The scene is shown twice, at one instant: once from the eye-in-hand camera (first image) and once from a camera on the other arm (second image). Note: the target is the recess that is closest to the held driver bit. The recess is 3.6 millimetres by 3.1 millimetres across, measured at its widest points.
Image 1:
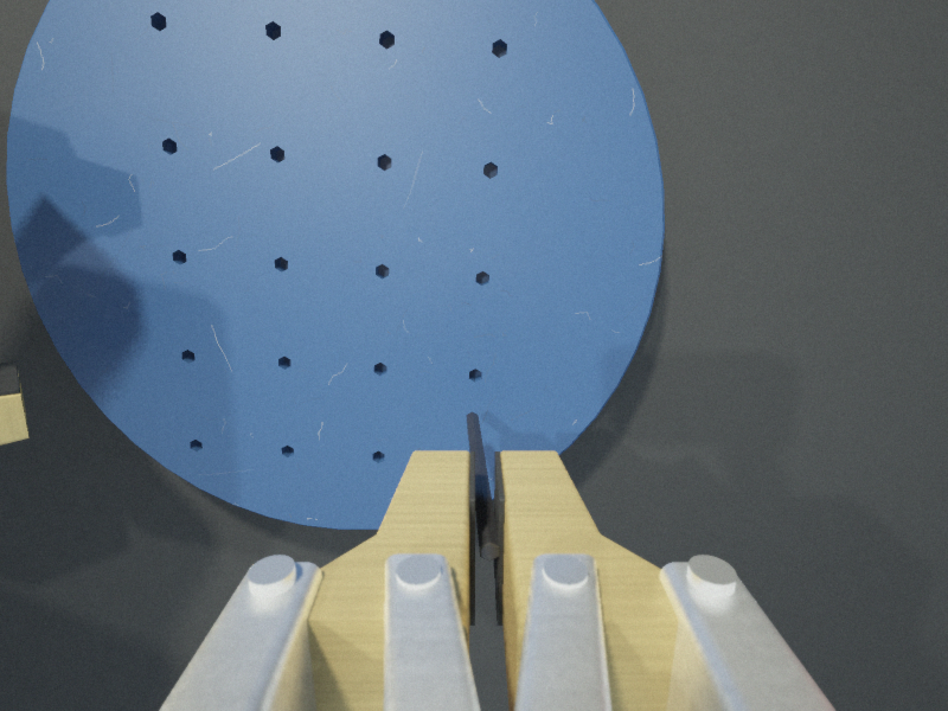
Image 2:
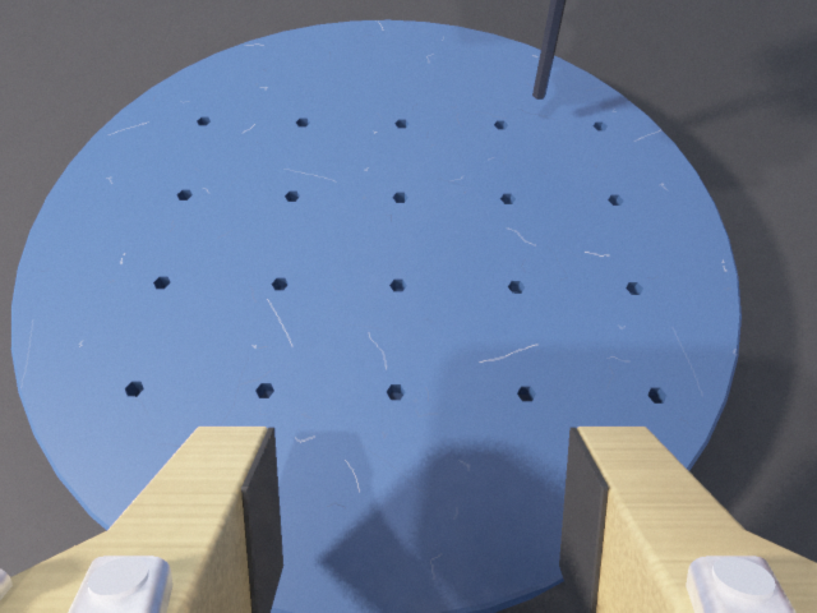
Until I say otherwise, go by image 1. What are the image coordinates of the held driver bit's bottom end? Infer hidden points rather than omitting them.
(472, 417)
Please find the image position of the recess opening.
(475, 375)
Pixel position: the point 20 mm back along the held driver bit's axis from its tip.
(477, 457)
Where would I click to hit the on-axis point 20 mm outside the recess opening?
(475, 405)
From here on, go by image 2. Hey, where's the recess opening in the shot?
(501, 125)
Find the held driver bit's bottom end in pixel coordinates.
(538, 96)
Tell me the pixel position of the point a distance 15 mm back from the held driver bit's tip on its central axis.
(551, 36)
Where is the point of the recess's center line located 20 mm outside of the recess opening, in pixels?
(513, 53)
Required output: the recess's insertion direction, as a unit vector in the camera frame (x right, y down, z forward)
[-0.01, 0.53, 0.85]
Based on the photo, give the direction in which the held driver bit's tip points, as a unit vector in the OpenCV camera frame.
[0.00, 0.57, 0.82]
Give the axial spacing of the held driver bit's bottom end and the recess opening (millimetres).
9.0
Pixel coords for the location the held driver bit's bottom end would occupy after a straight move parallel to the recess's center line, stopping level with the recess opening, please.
(532, 126)
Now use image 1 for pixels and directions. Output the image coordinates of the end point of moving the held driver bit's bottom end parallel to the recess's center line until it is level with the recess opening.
(472, 403)
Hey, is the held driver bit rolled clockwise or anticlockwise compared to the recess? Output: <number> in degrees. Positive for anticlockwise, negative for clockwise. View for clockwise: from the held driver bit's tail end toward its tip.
+4
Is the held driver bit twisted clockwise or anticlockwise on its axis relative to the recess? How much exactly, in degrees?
4 degrees anticlockwise
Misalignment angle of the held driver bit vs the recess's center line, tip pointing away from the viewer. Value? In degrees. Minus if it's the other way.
0
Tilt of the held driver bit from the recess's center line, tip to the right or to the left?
Left
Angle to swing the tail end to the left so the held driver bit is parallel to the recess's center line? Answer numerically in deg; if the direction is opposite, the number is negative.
+3
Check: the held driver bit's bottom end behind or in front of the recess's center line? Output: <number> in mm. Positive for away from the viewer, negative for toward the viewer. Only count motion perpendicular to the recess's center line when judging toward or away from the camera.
+7.5
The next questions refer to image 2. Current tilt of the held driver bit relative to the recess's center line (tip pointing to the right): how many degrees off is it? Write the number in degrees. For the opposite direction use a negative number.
+1
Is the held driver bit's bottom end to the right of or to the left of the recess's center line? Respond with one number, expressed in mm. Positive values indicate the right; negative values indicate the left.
+7.4
